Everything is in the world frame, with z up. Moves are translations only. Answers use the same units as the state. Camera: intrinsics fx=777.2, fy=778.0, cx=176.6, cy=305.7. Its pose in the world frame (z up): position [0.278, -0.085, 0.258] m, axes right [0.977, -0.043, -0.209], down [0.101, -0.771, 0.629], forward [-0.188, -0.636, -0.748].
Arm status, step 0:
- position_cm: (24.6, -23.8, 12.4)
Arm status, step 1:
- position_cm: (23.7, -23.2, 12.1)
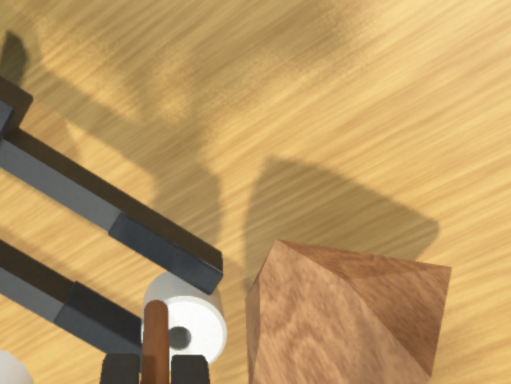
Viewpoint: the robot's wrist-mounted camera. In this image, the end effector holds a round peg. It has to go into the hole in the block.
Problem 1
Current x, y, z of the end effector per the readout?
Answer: (23.7, -23.2, 12.1)
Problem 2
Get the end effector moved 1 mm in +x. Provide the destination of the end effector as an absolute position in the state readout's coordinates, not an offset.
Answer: (23.8, -23.2, 12.1)
